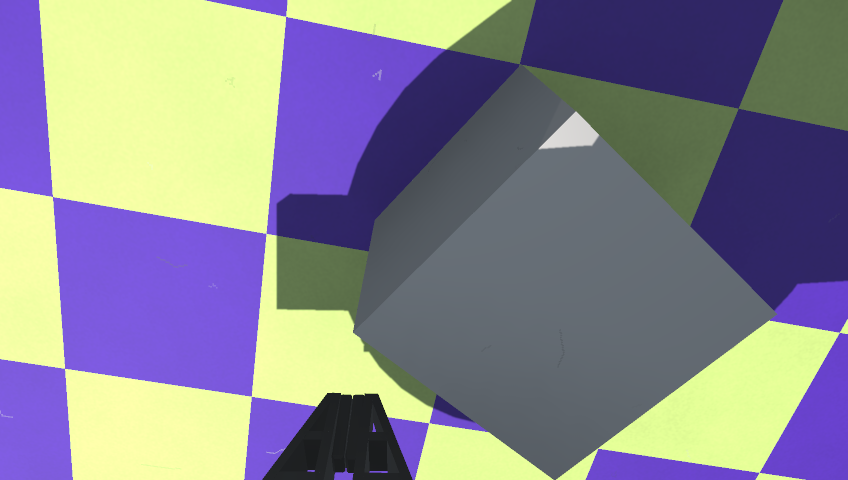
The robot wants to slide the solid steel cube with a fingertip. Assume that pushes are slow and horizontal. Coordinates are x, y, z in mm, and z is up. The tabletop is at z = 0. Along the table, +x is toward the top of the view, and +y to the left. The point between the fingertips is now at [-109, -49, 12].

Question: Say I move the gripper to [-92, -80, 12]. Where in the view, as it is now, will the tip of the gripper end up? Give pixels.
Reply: [509, 326]

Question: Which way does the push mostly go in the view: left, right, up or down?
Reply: right

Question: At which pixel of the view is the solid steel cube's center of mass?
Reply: [536, 257]

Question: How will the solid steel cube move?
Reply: It slides, and turns counterclockwise by about 25° (seen from above).

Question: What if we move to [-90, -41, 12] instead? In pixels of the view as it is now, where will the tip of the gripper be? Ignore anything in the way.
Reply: [306, 318]
